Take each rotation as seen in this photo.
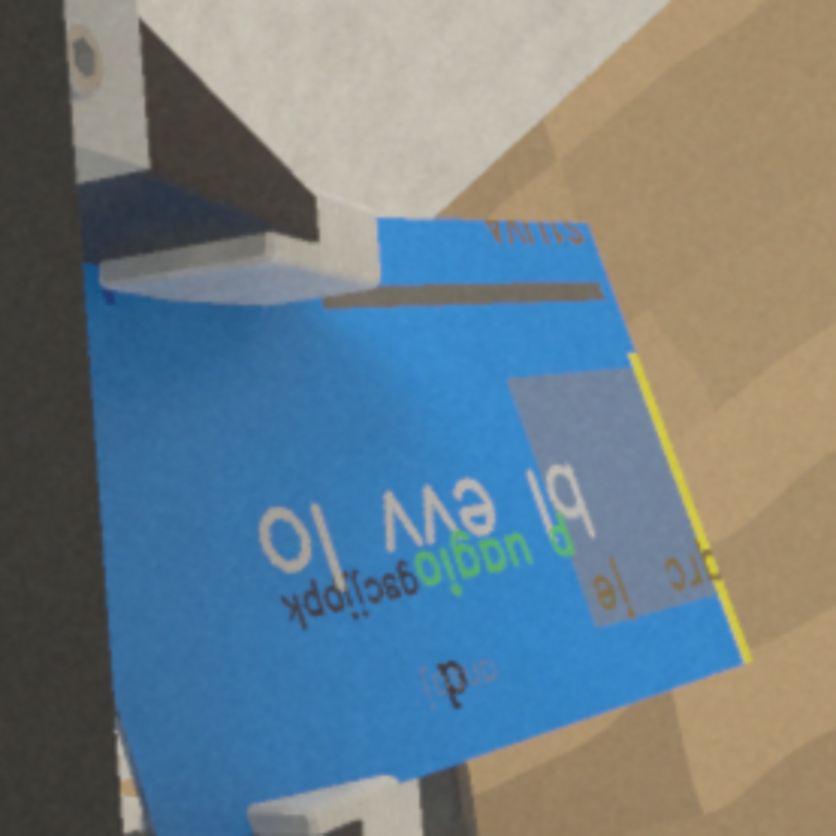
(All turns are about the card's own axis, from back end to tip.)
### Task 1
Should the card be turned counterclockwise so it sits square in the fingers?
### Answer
No
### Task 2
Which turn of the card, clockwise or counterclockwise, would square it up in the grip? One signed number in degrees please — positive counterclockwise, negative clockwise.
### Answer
-16.1
